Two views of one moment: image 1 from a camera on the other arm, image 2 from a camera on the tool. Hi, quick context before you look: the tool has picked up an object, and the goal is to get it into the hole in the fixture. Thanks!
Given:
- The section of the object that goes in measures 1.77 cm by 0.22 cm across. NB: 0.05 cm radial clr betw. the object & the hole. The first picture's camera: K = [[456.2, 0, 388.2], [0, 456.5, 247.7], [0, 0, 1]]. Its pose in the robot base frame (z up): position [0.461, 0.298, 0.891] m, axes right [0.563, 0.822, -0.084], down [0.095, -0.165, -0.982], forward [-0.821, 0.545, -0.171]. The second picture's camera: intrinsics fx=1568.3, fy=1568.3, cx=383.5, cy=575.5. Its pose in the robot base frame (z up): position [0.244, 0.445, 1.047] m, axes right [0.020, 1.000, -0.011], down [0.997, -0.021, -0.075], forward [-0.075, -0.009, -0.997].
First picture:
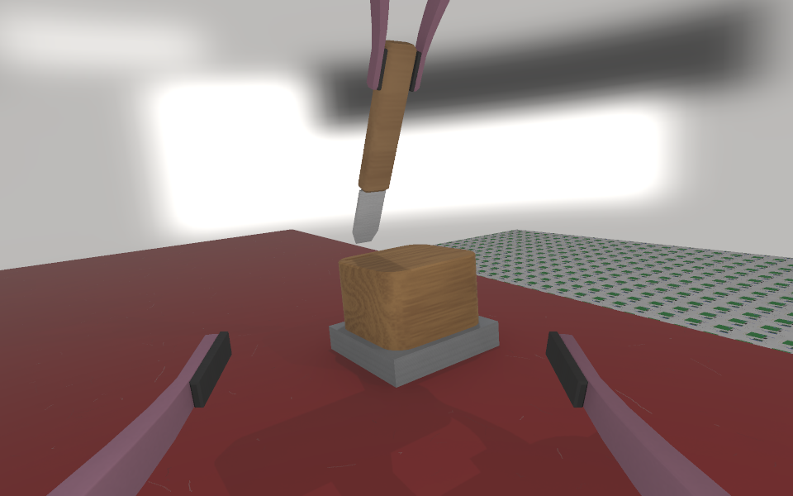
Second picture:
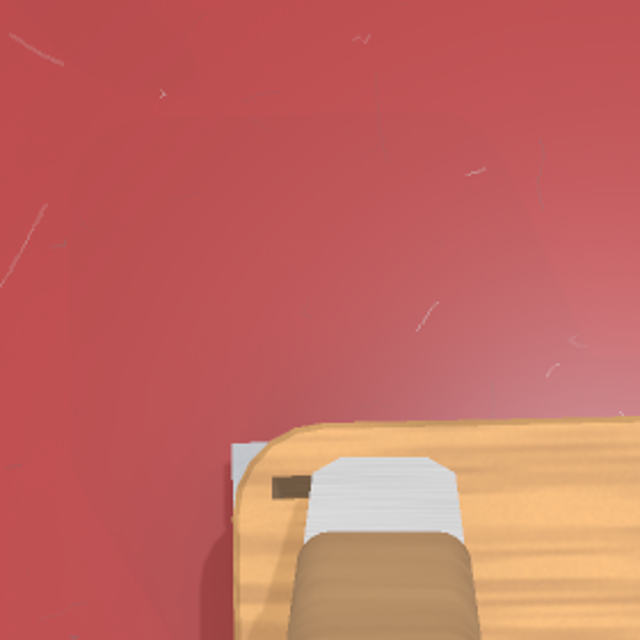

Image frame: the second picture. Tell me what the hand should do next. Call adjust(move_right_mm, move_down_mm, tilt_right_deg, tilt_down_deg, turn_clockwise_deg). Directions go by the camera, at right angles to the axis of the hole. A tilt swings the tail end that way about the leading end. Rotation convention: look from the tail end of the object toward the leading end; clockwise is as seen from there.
adjust(-5.8, 2.2, -1, -27, -1)
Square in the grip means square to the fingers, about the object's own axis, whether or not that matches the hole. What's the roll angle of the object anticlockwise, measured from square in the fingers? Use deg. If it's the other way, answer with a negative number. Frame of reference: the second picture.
0.0
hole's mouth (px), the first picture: [358, 257]
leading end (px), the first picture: [363, 242]
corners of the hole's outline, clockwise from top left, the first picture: [344, 259], [369, 254], [372, 255], [346, 260]
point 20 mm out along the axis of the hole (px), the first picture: [355, 225]
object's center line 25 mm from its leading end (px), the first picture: [369, 207]
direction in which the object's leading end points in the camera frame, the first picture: [-0.18, 0.83, 0.53]
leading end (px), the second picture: [383, 460]
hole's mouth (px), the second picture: [341, 486]
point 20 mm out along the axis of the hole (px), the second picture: [334, 464]
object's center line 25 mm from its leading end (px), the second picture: [383, 530]
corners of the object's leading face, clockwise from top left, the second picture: [341, 456], [426, 456], [426, 464], [341, 464]
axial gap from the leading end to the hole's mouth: 8.7 mm
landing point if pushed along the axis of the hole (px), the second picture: [384, 470]
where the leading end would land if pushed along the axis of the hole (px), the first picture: [364, 255]
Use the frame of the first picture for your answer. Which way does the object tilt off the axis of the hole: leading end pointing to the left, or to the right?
left
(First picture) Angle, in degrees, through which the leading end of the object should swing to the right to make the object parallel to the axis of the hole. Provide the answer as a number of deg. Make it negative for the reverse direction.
13.2
